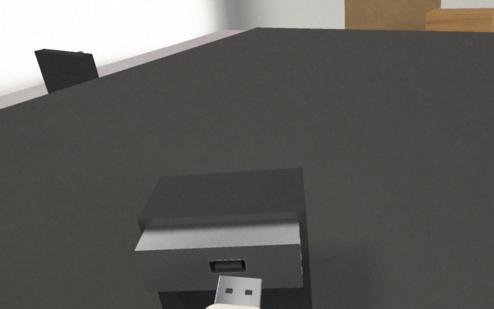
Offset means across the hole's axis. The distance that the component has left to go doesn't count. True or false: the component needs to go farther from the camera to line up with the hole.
True
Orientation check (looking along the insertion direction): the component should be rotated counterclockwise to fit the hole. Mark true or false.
True
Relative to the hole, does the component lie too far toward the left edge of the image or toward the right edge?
It lies too far toward the right edge.
